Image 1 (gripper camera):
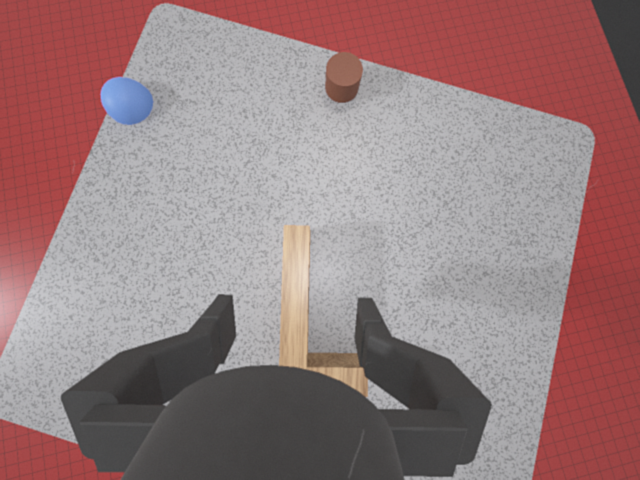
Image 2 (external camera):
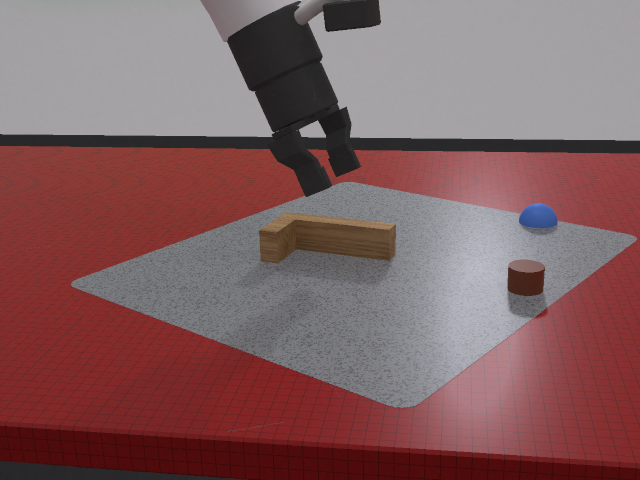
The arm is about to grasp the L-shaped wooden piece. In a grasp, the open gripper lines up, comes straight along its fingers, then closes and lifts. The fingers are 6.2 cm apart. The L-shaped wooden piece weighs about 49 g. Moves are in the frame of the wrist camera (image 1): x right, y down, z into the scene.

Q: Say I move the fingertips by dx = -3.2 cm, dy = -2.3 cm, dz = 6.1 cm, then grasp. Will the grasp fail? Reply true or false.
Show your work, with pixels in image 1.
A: Open fingertips: [219, 261] and [301, 263]
Their height above the table: 1.1 cm
Way in: a finger hits the L-shaped wooden piece at [308, 296].
Answer: true

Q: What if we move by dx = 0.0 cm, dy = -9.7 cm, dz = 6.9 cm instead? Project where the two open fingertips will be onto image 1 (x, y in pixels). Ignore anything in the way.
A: [264, 166] and [343, 168]
